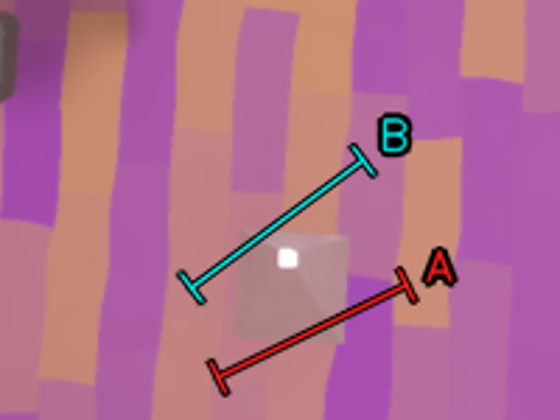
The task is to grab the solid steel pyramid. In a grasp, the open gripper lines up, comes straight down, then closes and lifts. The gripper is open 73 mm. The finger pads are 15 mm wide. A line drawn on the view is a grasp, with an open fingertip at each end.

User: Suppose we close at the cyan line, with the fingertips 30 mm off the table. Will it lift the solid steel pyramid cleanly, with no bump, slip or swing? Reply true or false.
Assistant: false
